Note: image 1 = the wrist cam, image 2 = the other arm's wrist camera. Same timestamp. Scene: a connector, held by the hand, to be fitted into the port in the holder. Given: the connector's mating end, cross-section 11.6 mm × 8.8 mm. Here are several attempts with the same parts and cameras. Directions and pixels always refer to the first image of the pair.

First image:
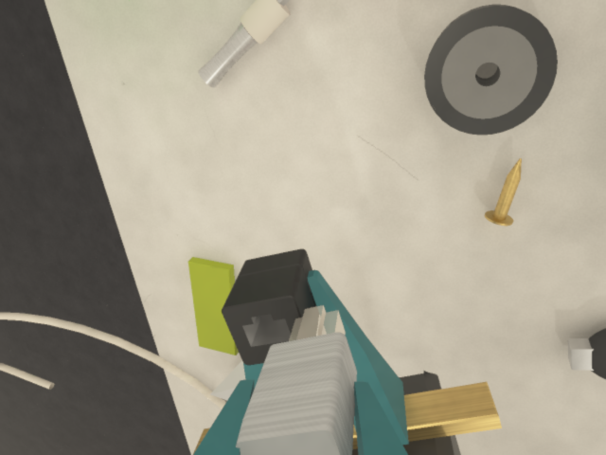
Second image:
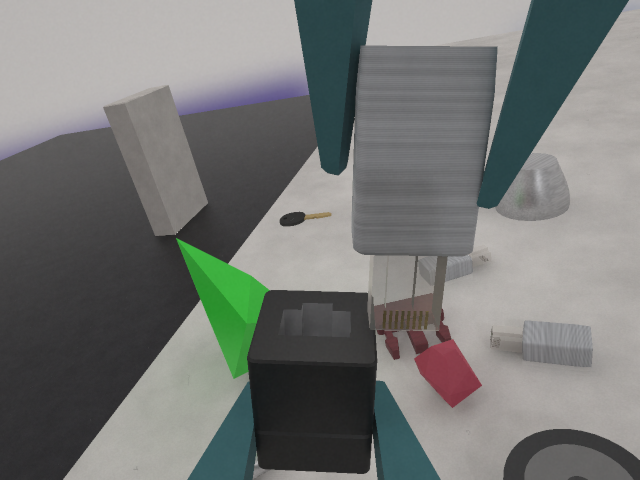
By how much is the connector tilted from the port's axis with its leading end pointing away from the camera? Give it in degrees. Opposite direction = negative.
5.6
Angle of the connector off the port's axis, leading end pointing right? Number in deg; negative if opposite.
2.6
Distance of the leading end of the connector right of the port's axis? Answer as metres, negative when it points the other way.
0.013
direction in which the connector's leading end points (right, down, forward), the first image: [0.14, -0.33, 0.93]
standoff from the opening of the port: 0.001 m

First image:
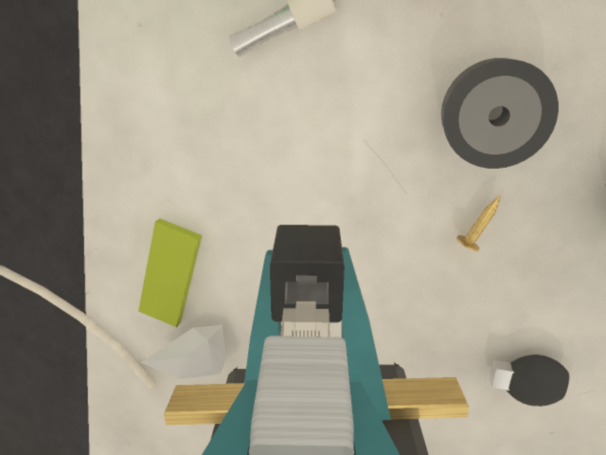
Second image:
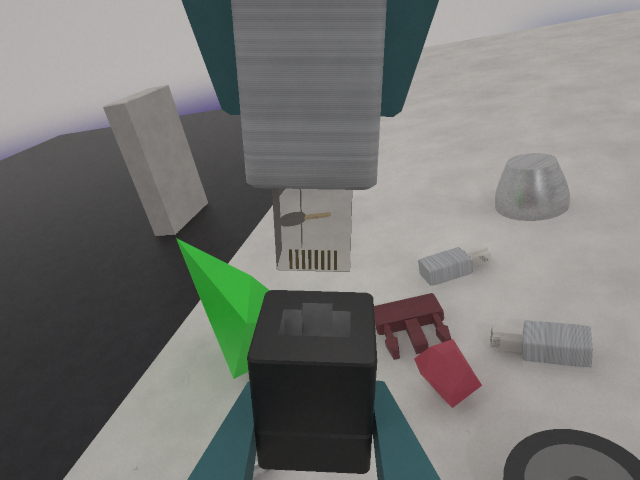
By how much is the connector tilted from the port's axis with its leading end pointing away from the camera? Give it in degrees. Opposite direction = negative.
0.0
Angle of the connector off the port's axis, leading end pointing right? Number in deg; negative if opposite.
0.0
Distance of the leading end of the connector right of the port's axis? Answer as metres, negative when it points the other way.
0.000
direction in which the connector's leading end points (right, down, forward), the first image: [0.02, -0.40, 0.92]
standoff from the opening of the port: 0.013 m

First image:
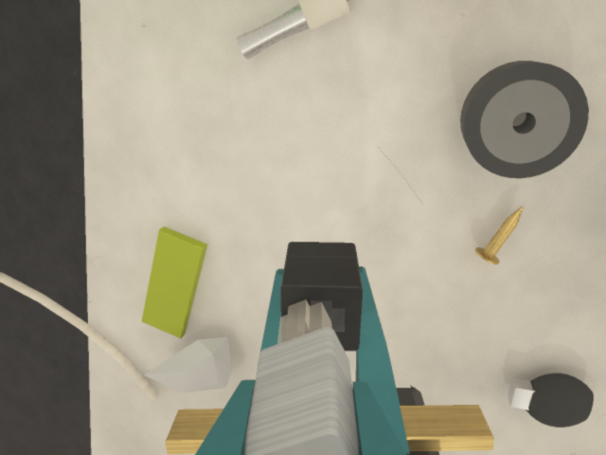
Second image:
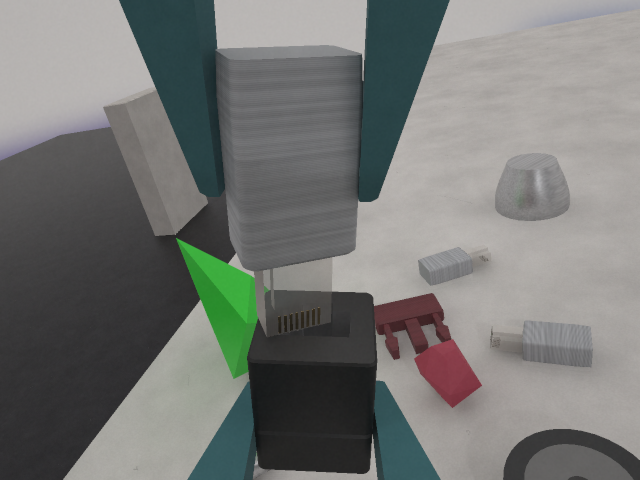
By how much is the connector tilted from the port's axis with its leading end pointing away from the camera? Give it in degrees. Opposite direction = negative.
-0.1
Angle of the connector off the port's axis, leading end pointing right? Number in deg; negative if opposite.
-0.8
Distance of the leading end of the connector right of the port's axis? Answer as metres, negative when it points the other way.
-0.004
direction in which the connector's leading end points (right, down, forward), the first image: [0.02, -0.40, 0.92]
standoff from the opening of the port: 0.000 m
